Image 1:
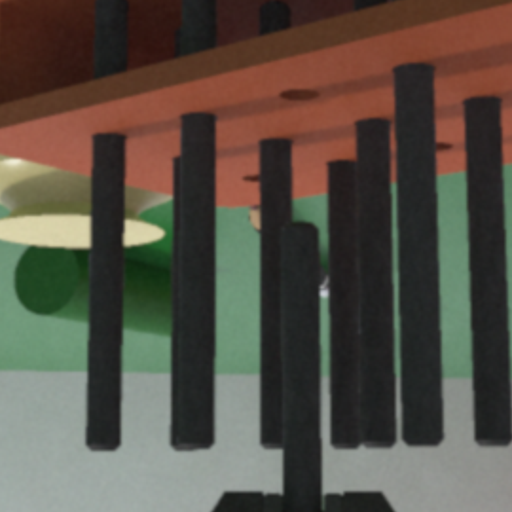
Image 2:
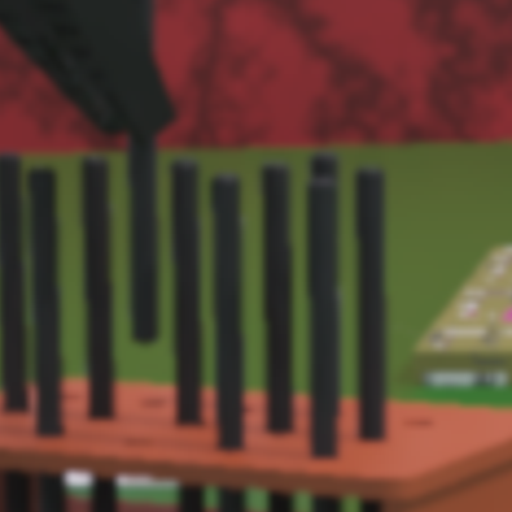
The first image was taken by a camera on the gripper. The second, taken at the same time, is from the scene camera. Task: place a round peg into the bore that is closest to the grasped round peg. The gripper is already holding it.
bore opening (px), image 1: x=299, y=94
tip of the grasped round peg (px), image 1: x=300, y=223
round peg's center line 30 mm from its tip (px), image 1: x=302, y=500
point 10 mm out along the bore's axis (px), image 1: x=300, y=182
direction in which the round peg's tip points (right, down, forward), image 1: [-0.01, -0.99, 0.16]
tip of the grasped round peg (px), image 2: x=145, y=342
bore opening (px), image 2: x=139, y=442
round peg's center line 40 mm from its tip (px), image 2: x=141, y=59
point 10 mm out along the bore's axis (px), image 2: x=137, y=373
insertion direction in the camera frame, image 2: [0.02, 0.96, 0.27]
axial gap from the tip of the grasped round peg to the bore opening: 14 mm
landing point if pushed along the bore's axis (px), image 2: x=148, y=441
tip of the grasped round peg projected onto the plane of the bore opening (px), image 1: x=299, y=98
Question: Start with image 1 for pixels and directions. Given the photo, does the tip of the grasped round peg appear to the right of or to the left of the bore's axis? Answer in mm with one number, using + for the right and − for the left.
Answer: 0
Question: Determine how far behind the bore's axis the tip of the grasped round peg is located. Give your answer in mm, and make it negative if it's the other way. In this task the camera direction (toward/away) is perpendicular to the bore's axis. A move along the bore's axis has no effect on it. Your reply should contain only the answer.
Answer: 1
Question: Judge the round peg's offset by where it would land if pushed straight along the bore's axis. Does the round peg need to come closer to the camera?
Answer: Yes.
